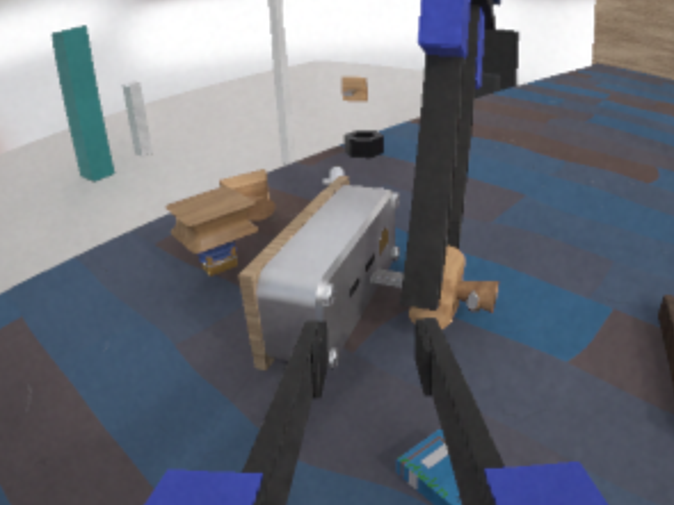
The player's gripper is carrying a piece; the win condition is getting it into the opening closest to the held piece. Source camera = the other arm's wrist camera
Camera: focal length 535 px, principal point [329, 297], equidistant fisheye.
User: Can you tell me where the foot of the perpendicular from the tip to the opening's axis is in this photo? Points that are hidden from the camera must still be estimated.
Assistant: [376, 263]
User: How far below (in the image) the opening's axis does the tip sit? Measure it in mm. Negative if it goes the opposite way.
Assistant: 4.6
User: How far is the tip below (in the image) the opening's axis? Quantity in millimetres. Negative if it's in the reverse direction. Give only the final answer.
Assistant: 4.6
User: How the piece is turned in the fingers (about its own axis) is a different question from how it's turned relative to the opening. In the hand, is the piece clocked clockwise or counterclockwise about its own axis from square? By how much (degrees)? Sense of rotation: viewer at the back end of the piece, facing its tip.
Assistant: Hard to tell from this view: probably between 25° clockwise and 17° counterclockwise. I'd look again from closer, or from another side.
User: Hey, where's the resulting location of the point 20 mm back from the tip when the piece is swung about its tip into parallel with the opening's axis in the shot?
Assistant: [424, 283]
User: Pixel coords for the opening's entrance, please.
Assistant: [370, 262]
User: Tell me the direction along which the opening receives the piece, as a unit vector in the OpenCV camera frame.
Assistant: [-0.93, -0.16, 0.34]
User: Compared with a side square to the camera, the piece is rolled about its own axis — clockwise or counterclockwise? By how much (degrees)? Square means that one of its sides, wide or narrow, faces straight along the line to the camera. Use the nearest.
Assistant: Unclear from this view: probably between 2° clockwise and 41° counterclockwise. A closer look or another angle would help.
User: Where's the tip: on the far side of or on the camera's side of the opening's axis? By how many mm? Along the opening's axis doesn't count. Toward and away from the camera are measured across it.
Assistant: Can't tell exactly from this view: somewhere between 11.0 mm to the camera's side and 3.0 mm to the far side. A closer look or another angle would help.
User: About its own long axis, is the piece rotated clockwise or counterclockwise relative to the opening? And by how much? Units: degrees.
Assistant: Hard to tell from this view: somewhere between 47° clockwise and 4° clockwise. A closer look or another angle would help.
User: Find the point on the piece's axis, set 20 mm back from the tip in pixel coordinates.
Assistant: [424, 284]
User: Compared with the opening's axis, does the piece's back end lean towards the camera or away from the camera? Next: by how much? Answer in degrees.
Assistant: 0°
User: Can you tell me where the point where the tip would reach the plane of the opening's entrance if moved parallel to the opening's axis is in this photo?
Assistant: [368, 274]
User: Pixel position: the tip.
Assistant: [374, 275]
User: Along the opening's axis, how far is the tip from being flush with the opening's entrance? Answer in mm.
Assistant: 2.5 mm
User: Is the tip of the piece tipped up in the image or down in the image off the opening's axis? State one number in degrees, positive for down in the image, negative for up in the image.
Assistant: -1
